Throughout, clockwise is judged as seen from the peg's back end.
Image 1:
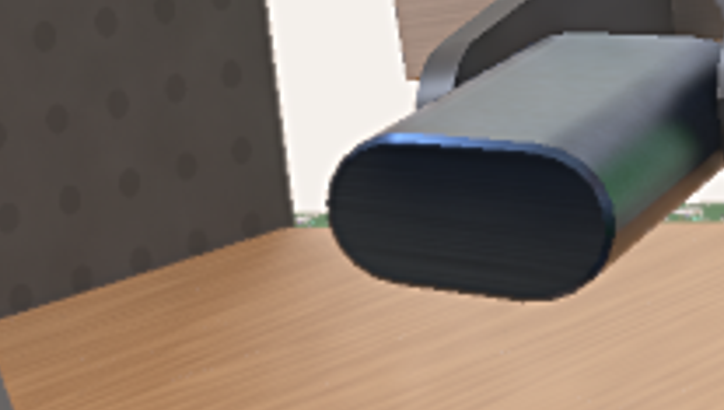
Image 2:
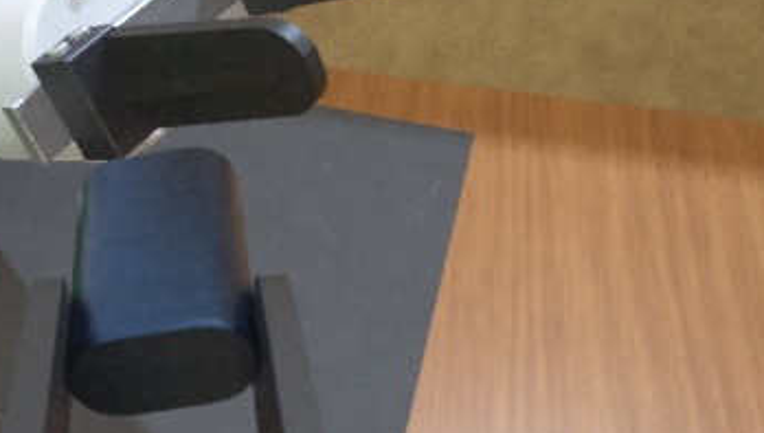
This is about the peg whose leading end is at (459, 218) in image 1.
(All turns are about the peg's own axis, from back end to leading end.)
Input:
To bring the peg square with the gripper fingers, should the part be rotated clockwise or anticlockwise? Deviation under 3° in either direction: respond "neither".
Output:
clockwise
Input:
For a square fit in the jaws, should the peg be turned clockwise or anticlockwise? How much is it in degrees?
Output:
10° clockwise
